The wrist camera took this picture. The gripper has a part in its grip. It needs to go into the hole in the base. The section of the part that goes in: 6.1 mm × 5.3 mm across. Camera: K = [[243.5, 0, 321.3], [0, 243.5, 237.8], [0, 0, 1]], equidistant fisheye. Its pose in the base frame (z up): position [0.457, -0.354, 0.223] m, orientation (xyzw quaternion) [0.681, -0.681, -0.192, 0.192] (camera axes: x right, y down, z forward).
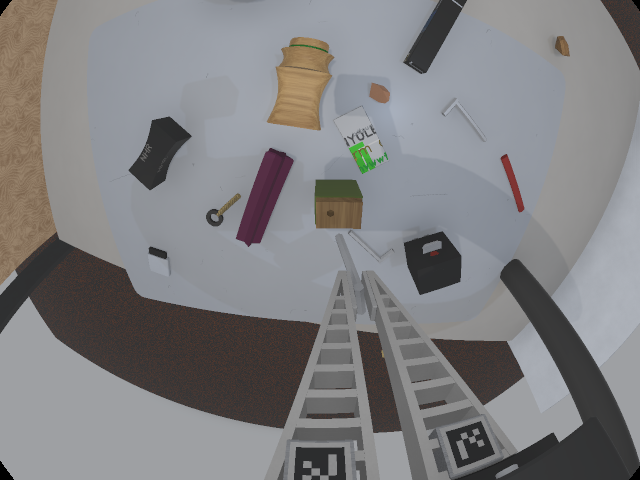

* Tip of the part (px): (338, 236)
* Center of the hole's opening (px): (330, 213)
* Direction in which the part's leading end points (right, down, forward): [-0.15, -0.56, 0.82]
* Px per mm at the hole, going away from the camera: 1.2
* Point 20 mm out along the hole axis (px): (331, 225)
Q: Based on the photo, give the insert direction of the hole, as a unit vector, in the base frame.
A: [0.00, 0.00, -1.00]
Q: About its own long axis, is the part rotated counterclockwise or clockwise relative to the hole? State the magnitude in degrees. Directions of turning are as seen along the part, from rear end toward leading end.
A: Can't tell exactly from this view: somewhere between 5° clockwise and 28° counterclockwise. I'd look again from closer, or from another side.
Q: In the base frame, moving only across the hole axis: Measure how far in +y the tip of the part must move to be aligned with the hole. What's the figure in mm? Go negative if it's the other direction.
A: +5
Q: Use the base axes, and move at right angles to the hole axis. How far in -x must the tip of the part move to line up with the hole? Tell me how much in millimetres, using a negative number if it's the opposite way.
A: -8
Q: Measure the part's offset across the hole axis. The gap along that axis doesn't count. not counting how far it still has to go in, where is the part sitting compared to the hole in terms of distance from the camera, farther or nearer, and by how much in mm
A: farther, 8 mm
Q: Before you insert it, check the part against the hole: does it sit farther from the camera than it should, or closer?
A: Farther
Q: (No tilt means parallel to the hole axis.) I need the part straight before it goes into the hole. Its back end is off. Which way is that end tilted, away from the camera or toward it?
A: Away from the camera.
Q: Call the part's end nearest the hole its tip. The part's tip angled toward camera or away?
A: toward
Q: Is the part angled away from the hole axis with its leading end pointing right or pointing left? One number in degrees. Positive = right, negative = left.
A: -8
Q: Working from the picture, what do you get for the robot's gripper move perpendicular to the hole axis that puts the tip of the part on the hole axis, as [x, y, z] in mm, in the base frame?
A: [7.6, 5.3, 0.0]
